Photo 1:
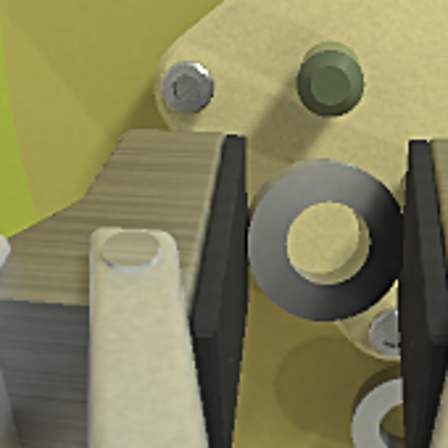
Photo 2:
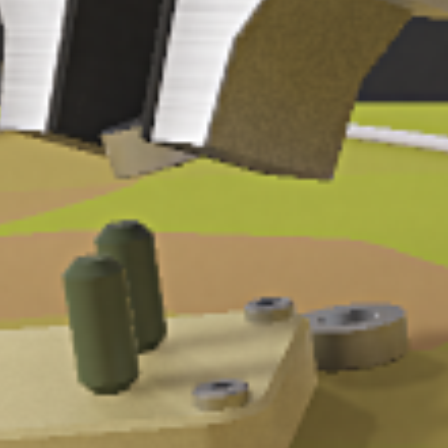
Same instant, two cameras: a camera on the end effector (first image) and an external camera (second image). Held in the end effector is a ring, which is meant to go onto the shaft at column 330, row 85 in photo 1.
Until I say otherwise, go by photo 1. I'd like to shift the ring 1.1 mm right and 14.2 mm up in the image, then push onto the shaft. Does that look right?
No. Tilt the ring's back end 10 deg left and 5 deg down in the image, pivoting on its leading end. Then make that move, and slide it straight on.
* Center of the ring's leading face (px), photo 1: (319, 234)
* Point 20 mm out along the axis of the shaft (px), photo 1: (330, 112)
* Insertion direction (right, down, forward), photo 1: [0.01, -0.06, 1.00]
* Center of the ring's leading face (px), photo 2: (177, 159)
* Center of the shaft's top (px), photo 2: (91, 258)
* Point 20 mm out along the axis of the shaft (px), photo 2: (65, 84)
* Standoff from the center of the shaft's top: 8.8 mm
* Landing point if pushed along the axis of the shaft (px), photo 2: (187, 232)
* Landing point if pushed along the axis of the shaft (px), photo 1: (320, 213)

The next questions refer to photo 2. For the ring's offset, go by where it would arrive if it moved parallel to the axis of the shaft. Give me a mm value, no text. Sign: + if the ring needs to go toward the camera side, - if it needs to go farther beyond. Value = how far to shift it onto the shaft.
8.1
